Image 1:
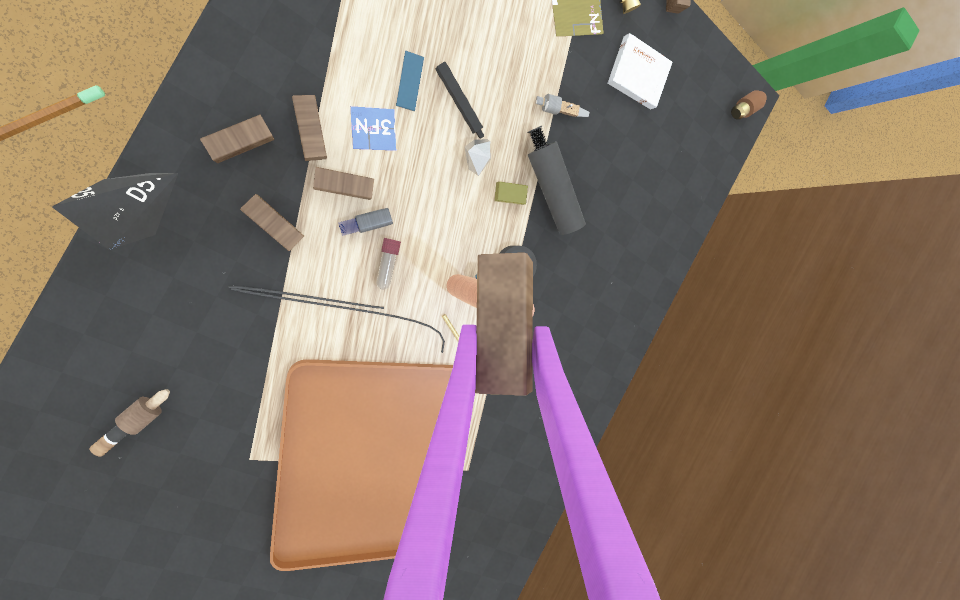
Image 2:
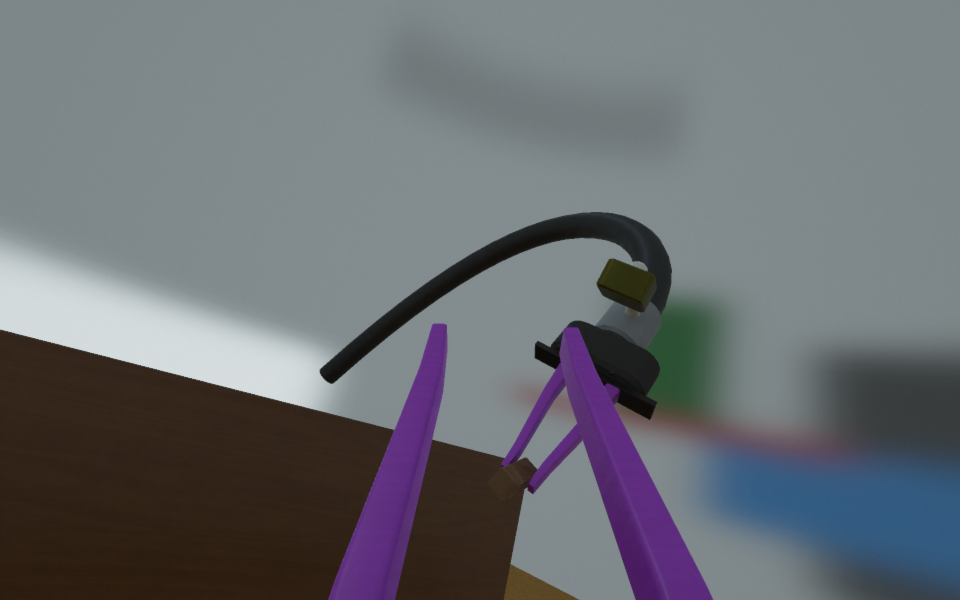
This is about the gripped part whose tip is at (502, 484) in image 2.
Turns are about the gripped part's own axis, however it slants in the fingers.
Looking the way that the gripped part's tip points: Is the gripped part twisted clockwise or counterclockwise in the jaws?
counterclockwise
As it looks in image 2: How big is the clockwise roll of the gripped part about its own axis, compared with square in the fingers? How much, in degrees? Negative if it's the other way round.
15
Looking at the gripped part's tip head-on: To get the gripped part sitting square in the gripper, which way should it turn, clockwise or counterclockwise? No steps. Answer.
counterclockwise
